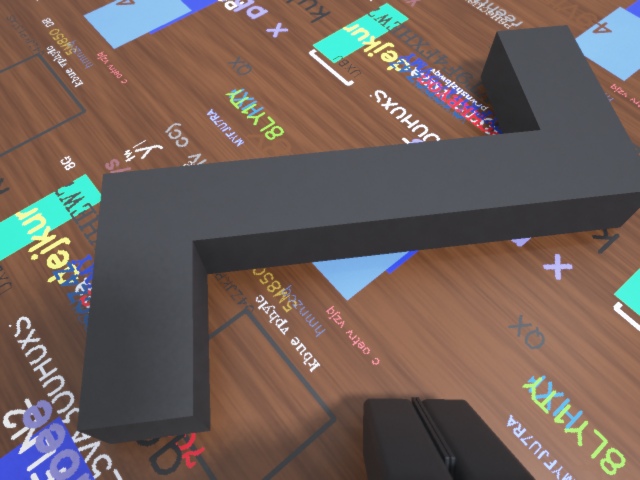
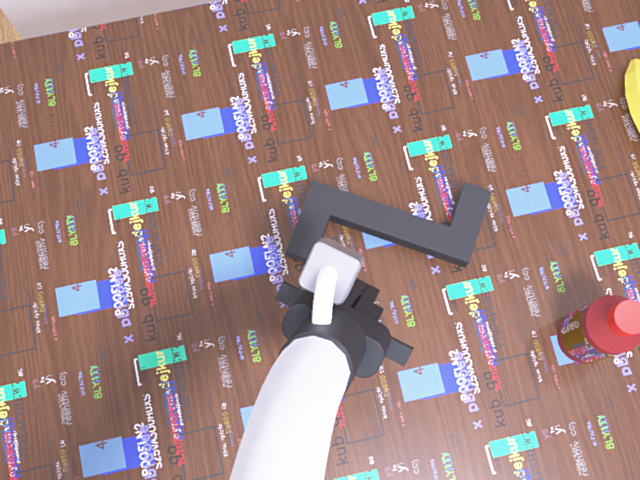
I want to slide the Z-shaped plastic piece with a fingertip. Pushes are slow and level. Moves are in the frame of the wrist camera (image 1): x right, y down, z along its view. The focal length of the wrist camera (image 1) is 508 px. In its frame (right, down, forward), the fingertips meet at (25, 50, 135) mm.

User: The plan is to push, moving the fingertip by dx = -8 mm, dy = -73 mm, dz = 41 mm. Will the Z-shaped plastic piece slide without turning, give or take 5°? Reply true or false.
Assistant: true

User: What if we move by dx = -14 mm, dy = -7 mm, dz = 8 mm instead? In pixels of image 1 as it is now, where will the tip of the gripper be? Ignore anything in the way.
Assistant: (359, 393)

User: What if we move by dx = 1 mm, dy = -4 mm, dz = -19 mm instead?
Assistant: (433, 439)

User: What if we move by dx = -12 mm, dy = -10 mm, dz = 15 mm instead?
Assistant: (364, 374)
